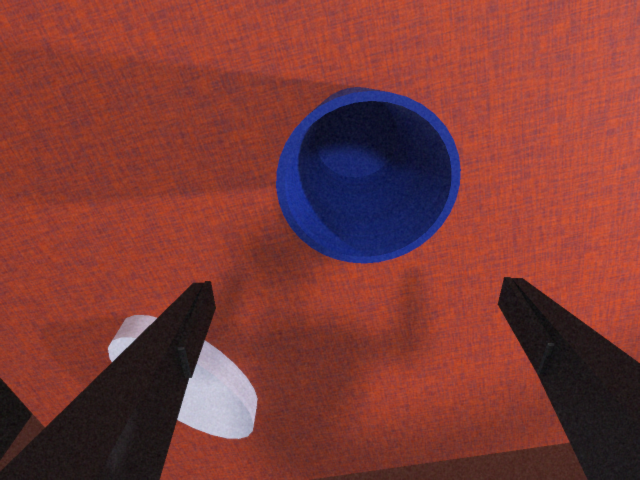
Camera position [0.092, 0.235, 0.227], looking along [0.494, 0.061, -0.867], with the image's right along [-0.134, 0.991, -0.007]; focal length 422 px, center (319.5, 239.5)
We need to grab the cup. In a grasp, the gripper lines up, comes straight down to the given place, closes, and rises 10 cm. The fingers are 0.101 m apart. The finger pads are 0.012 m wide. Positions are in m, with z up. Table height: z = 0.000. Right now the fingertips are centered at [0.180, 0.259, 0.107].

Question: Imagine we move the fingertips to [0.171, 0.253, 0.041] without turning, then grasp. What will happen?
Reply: It's held firmly, and lifts cleanly.

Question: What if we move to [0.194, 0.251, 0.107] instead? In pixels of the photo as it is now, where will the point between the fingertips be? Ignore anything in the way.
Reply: [328, 319]

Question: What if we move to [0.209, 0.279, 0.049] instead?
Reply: [377, 273]
